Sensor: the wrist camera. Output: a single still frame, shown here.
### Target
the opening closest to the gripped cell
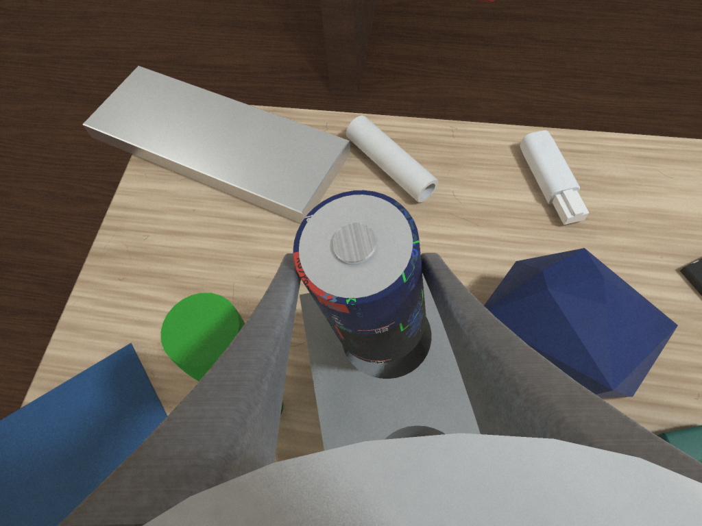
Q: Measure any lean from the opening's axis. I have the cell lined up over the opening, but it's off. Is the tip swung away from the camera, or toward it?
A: Away from the camera.
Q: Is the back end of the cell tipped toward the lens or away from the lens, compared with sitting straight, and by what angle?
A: Toward the lens, 4°
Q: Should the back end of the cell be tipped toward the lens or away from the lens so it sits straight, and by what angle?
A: Away from the lens, 4°
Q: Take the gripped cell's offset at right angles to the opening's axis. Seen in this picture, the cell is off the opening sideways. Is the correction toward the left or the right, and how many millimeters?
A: Toward the right, 2.3 mm
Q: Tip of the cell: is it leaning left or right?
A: Right.
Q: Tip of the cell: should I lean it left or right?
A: Left.
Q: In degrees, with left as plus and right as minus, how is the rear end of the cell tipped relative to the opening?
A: +6°
